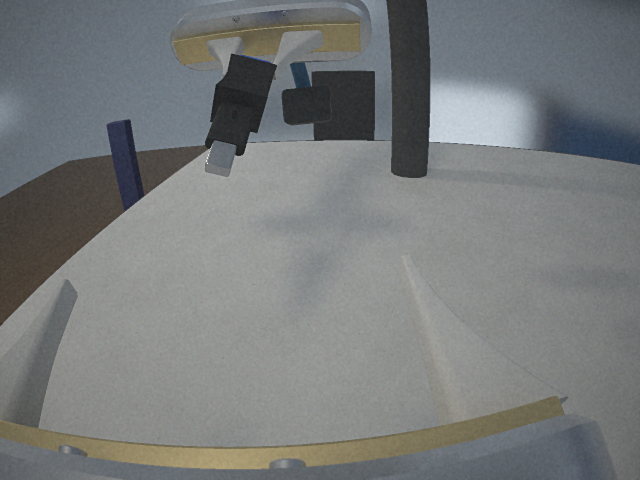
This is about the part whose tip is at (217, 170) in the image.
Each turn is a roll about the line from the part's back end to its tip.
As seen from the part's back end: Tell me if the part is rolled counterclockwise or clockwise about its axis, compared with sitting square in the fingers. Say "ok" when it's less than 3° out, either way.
counterclockwise

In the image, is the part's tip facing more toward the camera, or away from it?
toward

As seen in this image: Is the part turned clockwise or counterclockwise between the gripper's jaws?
clockwise

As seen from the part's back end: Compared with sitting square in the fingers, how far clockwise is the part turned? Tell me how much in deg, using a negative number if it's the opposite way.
-23

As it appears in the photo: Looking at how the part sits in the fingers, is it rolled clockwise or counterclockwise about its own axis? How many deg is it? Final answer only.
clockwise, 23°
